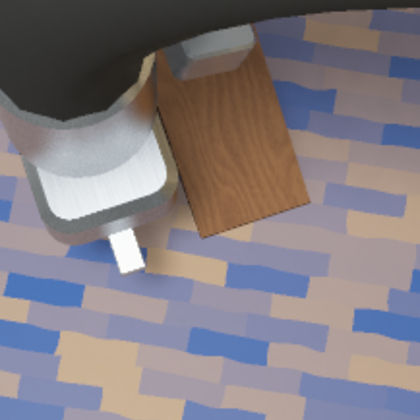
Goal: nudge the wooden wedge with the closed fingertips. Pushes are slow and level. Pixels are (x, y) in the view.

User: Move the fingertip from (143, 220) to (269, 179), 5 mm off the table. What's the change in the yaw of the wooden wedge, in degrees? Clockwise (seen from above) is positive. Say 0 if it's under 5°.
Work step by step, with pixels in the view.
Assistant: In the view, it goes mostly right.
The center of mass is at (217, 109).
The push's line passes below the center of mass.
Pushing right, below the center of mass, turns it counterclockwise.
Answer: -44
